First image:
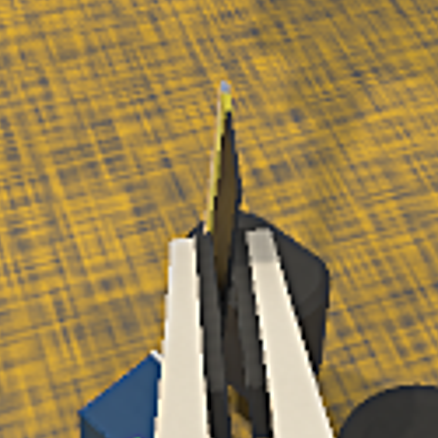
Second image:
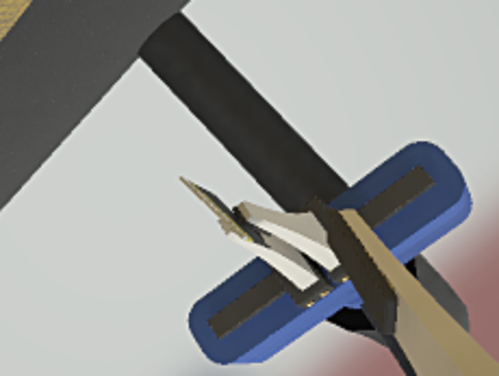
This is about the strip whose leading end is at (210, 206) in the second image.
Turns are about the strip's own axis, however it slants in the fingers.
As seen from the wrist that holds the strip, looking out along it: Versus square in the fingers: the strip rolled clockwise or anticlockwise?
Clockwise
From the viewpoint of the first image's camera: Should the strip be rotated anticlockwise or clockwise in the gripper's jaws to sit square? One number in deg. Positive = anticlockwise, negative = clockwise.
11
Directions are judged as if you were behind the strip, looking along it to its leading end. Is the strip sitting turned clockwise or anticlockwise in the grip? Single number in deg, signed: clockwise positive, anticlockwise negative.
11
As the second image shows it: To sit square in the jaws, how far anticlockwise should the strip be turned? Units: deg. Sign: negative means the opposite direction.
-11
